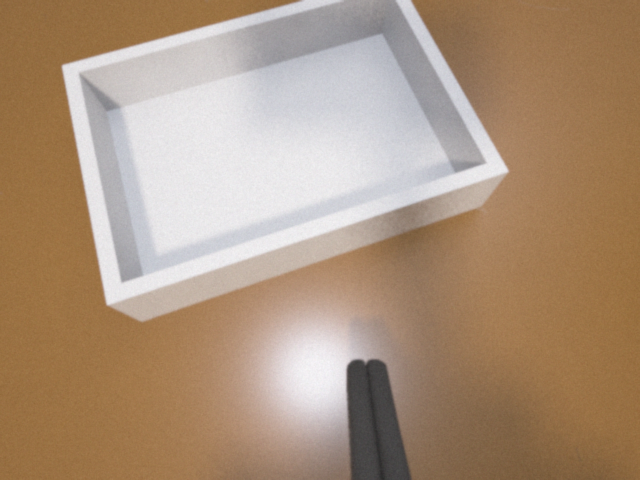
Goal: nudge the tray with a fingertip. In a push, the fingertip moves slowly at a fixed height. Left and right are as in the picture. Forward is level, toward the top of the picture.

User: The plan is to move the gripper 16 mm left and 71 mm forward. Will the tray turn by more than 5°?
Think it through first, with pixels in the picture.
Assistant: The push goes from (365, 370) to (301, 117).
In the picture, it goes mostly up.
The center of mass is at (278, 144). Projected to the push's height, it's at (275, 130).
The push's line passes right of the center of mass.
Pushing up, right of the center of mass, turns it counterclockwise.
Answer: Yes.

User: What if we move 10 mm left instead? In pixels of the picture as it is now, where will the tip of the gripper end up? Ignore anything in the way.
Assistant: (321, 370)

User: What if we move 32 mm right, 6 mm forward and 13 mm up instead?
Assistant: (521, 337)

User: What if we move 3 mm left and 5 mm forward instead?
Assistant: (350, 347)
